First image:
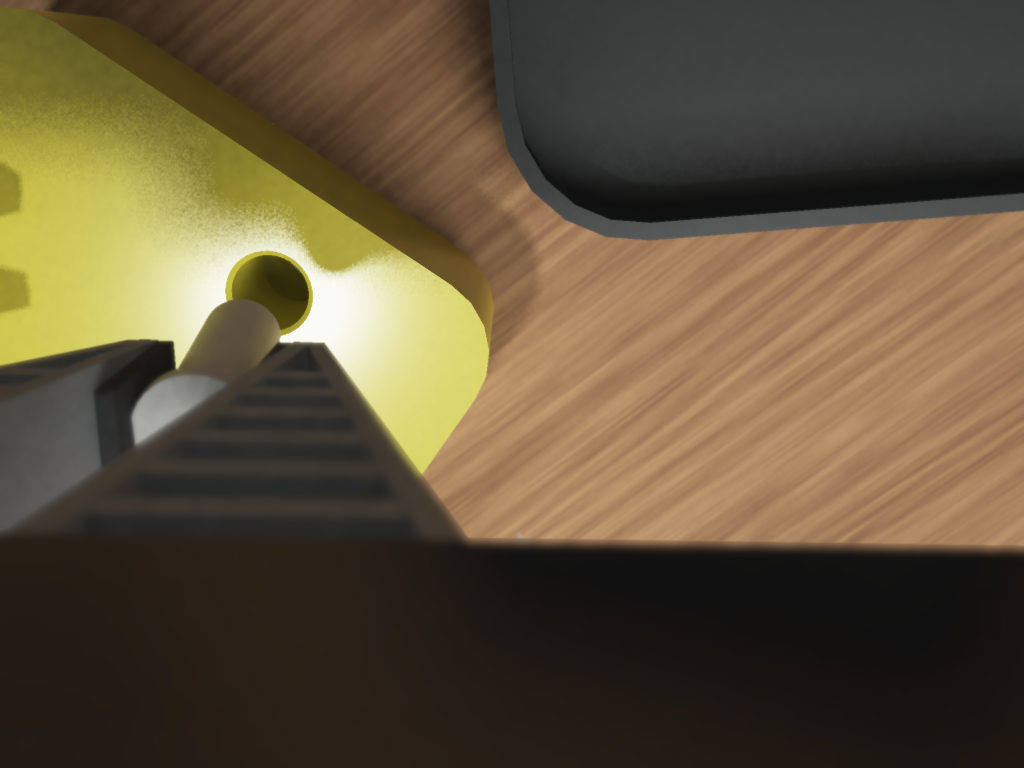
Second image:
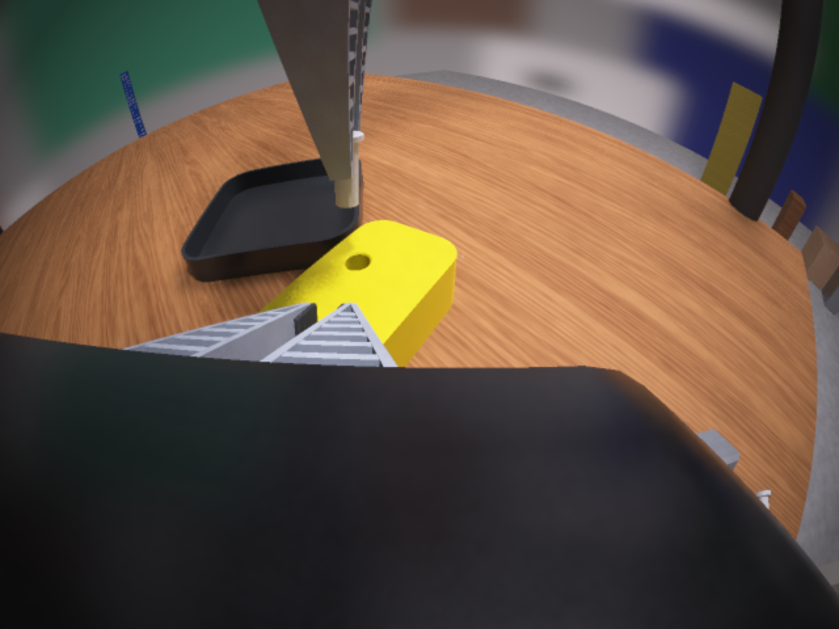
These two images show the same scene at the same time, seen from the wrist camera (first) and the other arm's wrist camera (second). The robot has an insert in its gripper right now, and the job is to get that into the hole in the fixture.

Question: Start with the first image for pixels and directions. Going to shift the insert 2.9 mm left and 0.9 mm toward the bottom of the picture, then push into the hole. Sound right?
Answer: Not yet. Swing the insert's tail end 5 deg left and 6 deg toward the top of the picture, pivoting on its tip. Then make that move, and slide it straight in.
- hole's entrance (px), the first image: (269, 294)
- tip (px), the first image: (242, 334)
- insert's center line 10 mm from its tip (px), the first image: (227, 367)
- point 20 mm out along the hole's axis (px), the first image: (230, 330)
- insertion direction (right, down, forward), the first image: [0.01, -0.29, 0.96]
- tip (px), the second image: (347, 203)
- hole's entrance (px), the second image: (357, 261)
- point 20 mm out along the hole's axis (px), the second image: (350, 219)
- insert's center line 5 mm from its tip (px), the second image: (346, 190)
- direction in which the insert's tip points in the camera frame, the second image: [-0.08, 0.73, 0.68]
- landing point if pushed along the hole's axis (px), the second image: (355, 256)
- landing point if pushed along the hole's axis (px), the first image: (290, 288)
